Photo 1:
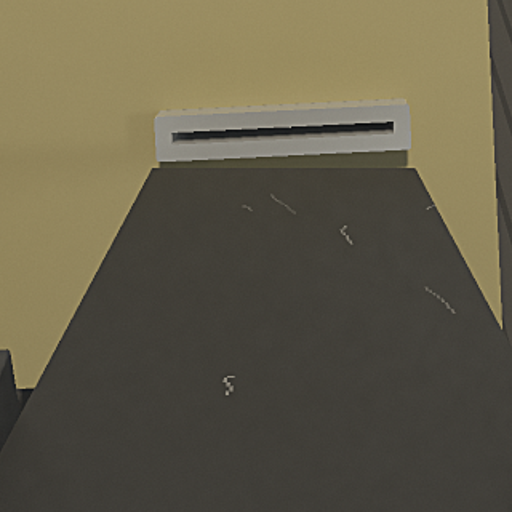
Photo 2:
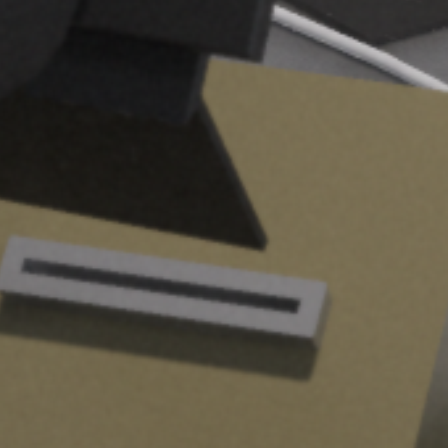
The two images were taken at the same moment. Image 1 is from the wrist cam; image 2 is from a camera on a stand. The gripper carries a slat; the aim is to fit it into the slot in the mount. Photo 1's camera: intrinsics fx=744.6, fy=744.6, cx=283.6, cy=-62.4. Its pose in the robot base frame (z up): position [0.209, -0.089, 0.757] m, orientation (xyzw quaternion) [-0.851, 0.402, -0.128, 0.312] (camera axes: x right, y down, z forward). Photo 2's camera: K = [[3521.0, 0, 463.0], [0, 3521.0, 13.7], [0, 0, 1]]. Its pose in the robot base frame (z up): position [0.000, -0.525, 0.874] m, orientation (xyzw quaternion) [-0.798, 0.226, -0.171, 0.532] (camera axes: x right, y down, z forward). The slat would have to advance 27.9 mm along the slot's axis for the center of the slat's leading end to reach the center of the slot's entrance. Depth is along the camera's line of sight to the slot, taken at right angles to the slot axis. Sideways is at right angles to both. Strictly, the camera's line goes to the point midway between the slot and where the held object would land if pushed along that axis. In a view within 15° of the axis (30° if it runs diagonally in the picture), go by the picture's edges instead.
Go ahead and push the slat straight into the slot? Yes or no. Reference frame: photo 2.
No. Roll the slat 3° counterclockwise, as seen from its tail end. Then guide it straight in.
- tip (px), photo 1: [283, 173]
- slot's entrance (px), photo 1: [282, 133]
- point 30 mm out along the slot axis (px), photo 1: [282, 177]
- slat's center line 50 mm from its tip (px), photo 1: [283, 307]
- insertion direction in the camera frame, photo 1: [0.00, -0.02, 1.00]
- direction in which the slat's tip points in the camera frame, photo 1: [0.00, -0.02, 1.00]
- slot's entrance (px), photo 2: [159, 285]
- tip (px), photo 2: [124, 218]
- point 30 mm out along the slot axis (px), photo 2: [120, 212]
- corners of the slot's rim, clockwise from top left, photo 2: [24, 257], [301, 299], [297, 314], [20, 272]
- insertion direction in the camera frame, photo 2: [0.14, 0.47, 0.87]
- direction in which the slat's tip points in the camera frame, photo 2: [0.14, 0.47, 0.87]
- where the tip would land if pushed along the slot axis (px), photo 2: [160, 286]
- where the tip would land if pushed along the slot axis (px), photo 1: [283, 133]
